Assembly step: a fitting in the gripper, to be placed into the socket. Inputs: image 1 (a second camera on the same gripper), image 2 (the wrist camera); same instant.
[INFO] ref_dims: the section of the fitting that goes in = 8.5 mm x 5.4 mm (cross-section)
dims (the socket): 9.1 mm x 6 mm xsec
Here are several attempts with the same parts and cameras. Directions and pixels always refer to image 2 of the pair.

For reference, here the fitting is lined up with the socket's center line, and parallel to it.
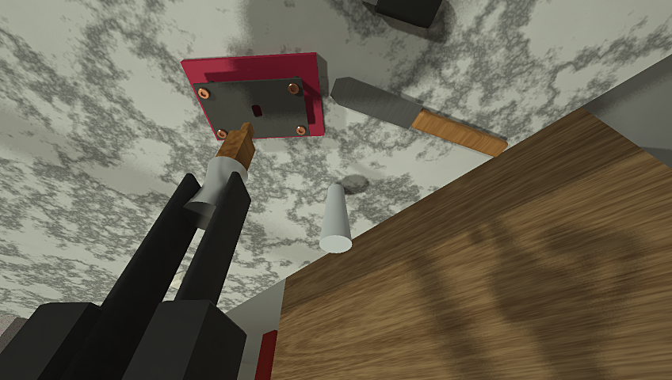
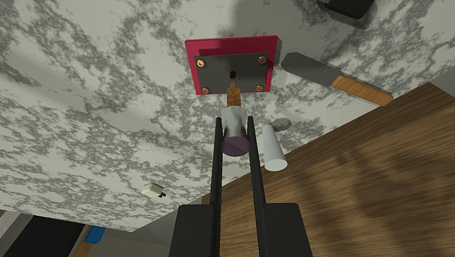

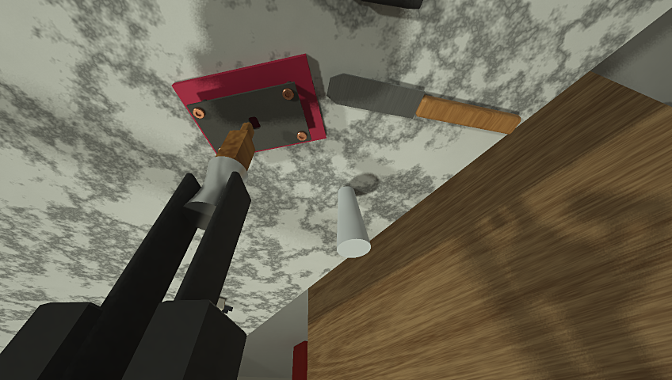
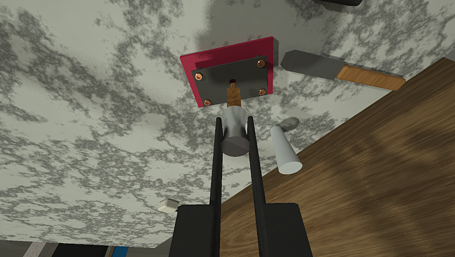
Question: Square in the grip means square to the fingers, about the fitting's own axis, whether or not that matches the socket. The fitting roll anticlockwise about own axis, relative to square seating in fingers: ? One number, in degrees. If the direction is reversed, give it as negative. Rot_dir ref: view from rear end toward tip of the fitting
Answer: 0

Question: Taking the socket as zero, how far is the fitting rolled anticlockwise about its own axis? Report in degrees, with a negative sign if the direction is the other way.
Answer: -7

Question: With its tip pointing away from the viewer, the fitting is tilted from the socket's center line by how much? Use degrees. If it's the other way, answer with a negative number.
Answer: 0

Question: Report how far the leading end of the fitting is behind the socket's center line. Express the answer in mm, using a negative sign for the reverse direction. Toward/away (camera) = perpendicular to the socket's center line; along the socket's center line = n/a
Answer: -3.2
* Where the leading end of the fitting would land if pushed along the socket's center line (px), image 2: [232, 80]
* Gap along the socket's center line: 11.7 mm

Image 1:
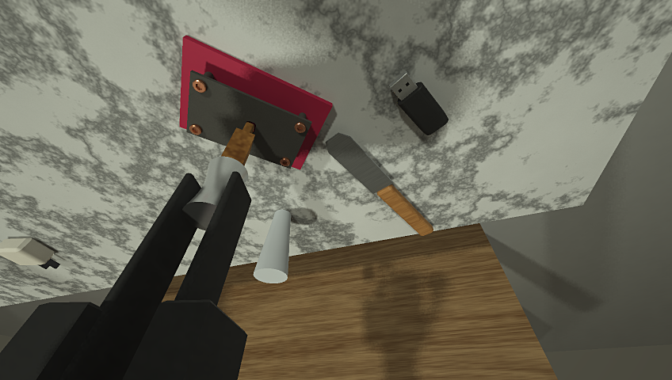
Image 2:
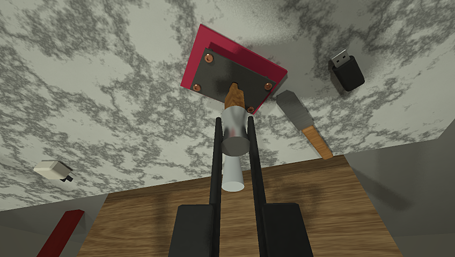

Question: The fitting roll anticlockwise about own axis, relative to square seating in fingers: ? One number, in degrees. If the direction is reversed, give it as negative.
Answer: -29

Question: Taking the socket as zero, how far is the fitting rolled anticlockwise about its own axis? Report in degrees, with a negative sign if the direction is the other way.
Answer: 0

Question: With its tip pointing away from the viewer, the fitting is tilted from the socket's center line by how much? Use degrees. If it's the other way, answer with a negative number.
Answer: 0

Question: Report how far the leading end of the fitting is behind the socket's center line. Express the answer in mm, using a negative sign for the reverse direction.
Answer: -0.2
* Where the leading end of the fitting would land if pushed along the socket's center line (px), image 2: [233, 86]
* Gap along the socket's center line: 1.0 mm

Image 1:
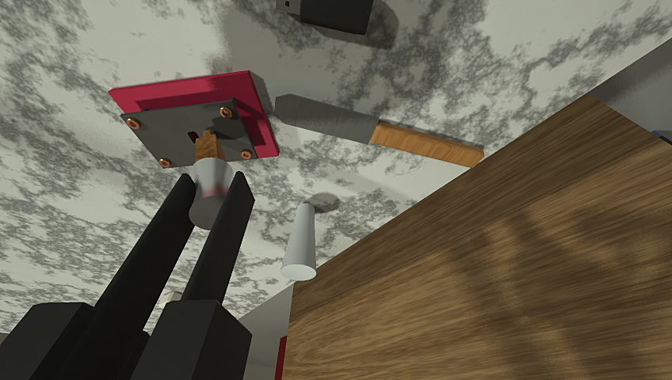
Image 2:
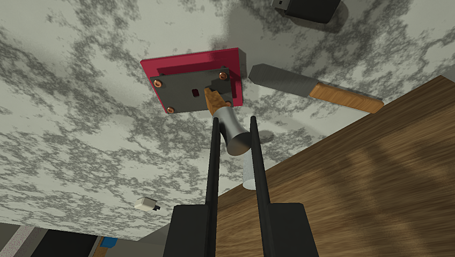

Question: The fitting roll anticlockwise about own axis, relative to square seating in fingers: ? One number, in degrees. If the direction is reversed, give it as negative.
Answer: 1

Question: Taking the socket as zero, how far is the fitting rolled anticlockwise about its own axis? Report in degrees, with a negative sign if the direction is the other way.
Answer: -3

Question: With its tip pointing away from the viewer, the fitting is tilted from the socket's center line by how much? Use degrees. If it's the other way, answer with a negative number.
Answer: 10

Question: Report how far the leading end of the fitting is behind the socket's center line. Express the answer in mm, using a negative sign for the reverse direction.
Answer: -5.7
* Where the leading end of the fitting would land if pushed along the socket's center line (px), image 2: [207, 90]
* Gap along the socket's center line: 1.7 mm

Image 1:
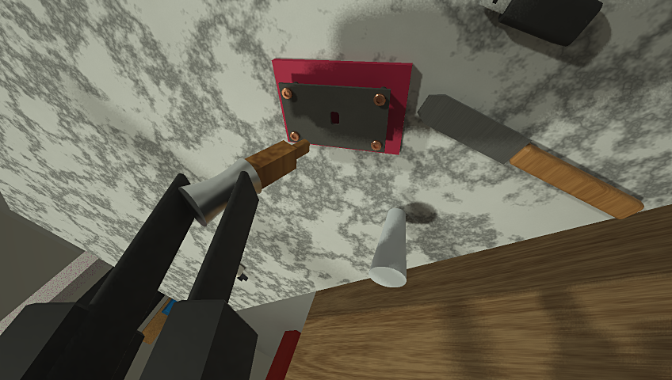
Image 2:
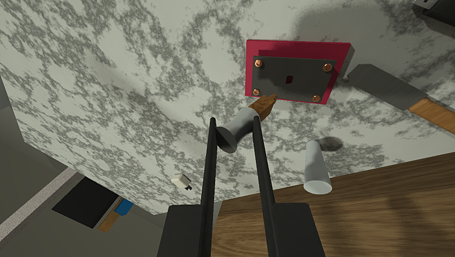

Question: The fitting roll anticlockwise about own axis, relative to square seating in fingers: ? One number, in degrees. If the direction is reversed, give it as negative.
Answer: -14

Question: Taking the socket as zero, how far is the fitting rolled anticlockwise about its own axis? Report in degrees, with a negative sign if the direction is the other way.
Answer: -10

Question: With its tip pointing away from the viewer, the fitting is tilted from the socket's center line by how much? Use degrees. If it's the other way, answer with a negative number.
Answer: 6

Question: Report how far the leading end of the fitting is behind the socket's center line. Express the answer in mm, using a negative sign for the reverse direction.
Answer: 6.4
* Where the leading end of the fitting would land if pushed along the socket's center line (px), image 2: [276, 86]
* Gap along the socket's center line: 23.9 mm
